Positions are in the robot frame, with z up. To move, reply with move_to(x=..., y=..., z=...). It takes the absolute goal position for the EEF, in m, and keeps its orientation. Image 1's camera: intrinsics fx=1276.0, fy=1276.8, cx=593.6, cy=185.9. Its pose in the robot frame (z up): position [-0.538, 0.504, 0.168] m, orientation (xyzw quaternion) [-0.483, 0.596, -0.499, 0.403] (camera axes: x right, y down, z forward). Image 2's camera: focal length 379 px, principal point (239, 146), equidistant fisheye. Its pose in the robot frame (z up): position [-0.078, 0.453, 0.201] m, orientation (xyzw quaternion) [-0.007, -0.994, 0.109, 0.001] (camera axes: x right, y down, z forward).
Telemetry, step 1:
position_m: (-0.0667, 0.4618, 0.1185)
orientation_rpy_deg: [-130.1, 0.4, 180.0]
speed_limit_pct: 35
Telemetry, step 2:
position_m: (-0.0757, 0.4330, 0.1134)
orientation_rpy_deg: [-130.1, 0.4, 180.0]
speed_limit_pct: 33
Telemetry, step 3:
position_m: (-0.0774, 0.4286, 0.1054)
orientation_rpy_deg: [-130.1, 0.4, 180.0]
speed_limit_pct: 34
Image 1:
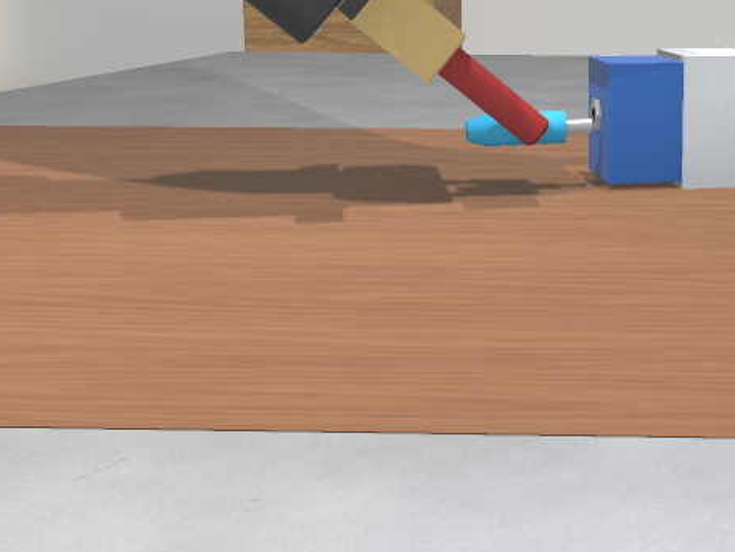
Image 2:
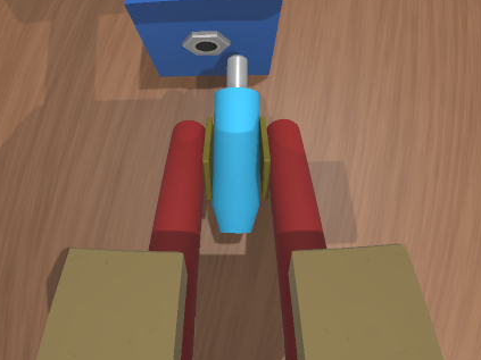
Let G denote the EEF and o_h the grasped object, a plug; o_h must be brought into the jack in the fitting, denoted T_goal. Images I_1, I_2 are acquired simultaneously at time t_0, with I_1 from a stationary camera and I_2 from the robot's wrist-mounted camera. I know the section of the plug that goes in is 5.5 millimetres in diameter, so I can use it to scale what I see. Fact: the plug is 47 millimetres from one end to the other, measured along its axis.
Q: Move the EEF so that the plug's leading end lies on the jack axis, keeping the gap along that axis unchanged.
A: move_to(x=-0.0691, y=0.4286, z=0.1086)
